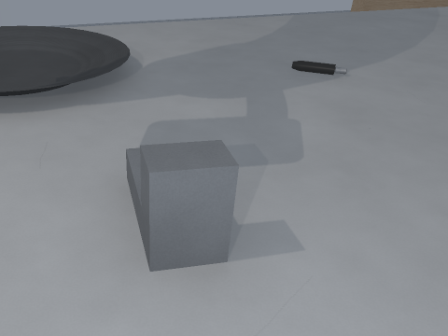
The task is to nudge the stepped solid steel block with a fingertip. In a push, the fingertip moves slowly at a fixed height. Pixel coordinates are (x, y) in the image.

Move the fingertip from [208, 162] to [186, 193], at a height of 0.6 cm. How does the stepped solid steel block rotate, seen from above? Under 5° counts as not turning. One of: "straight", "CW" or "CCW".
CCW
